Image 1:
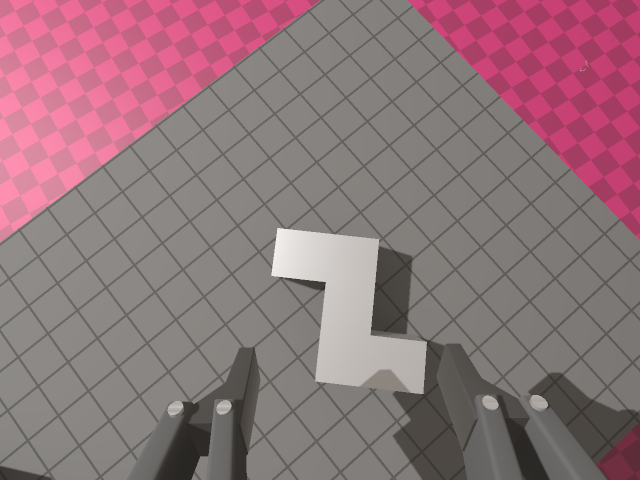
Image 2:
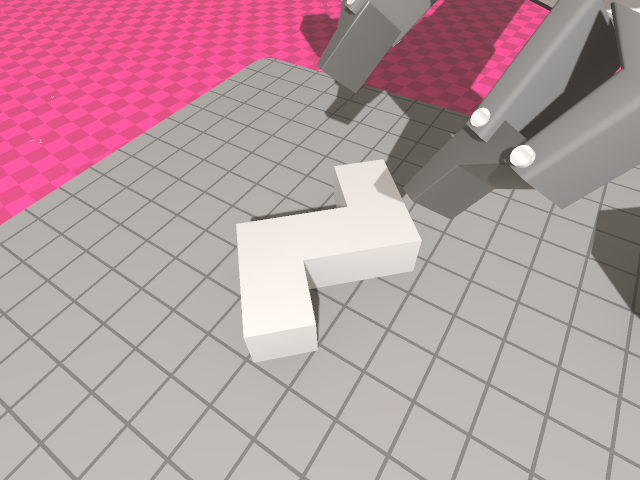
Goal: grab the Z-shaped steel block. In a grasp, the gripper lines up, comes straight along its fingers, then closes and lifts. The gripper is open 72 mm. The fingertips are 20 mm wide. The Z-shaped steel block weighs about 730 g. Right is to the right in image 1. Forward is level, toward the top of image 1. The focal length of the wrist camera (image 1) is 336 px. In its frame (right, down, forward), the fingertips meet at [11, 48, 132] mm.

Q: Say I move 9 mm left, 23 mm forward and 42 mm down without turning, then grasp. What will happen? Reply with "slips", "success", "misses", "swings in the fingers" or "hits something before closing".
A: misses

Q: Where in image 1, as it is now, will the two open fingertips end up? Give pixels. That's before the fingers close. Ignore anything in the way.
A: [257, 299] and [394, 297]

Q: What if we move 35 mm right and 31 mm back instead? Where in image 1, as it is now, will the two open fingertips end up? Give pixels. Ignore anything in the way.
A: [347, 448] and [536, 444]

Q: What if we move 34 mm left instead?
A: [170, 364] and [352, 361]

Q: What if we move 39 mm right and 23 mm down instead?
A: [352, 352] and [508, 349]

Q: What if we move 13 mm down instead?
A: [263, 357] and [429, 354]

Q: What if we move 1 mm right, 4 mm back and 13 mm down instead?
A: [266, 365] and [433, 362]

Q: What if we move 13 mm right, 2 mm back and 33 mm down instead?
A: [297, 353] and [444, 350]

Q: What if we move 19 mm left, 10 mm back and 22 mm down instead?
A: [225, 375] and [383, 372]
